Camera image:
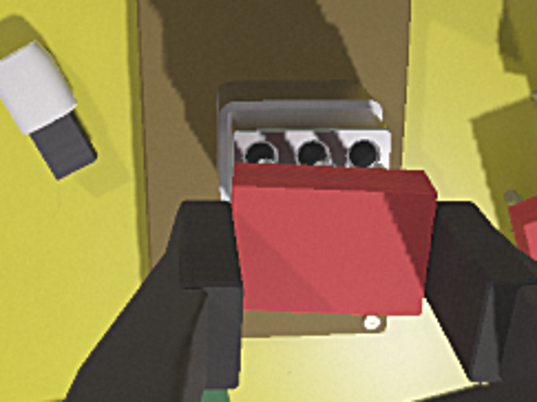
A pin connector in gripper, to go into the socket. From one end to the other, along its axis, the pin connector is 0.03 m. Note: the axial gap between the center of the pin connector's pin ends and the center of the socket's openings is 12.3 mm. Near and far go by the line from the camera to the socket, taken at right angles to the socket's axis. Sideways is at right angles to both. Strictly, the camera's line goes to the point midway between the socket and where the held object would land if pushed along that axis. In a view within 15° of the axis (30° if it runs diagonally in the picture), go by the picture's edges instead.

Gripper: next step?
Tilt the pin connector's tail end 4° right and 4° farther from the camera, pivoting on its leading end. Move the pin connector 0.8 mm farther from the camera. Then slide it straight in.
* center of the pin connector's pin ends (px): [320, 197]
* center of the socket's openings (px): [311, 180]
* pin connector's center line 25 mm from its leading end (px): [329, 242]
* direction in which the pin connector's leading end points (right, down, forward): [0.10, -0.39, 0.92]
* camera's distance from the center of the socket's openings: 18.4 cm
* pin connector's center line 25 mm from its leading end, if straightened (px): [341, 247]
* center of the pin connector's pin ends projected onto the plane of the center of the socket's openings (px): [312, 177]
